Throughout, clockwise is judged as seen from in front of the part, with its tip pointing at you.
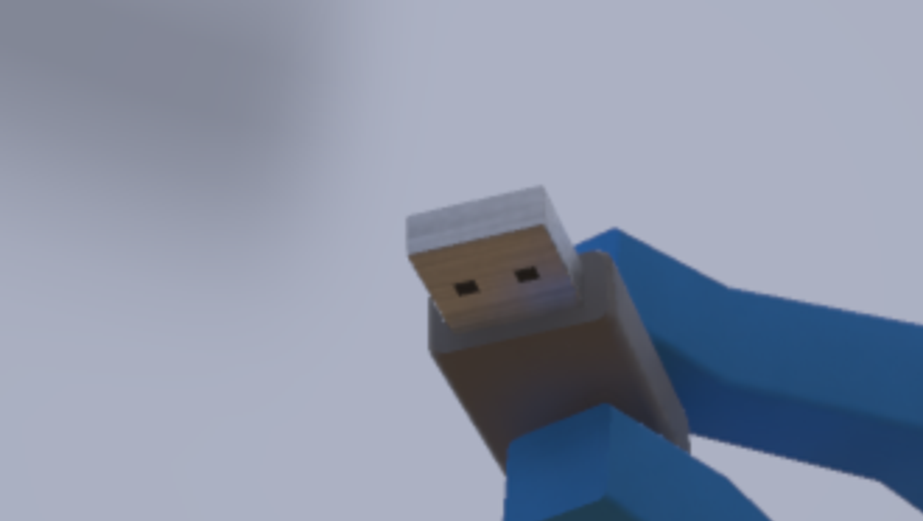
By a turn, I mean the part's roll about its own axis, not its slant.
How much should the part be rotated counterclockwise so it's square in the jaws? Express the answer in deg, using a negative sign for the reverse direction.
-7
